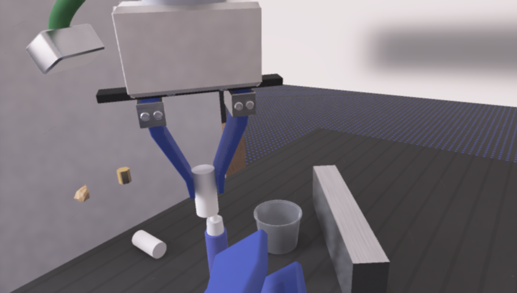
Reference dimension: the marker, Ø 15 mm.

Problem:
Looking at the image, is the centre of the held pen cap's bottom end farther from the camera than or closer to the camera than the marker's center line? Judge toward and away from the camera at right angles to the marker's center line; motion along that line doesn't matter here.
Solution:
Closer

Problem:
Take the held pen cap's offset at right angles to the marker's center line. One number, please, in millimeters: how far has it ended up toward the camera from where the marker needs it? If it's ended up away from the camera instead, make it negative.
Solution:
+3.7 mm

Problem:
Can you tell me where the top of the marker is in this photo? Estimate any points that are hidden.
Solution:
[213, 211]

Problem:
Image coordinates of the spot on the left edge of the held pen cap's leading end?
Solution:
[196, 213]

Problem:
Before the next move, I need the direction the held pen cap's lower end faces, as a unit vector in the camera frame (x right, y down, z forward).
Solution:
[0.04, 0.93, 0.35]

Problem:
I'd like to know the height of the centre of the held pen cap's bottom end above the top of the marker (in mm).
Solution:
2.2 mm

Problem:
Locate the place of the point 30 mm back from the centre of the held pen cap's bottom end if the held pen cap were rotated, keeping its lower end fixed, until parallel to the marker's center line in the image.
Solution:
[204, 179]

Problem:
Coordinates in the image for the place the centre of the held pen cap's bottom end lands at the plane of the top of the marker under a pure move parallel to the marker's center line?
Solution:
[208, 214]
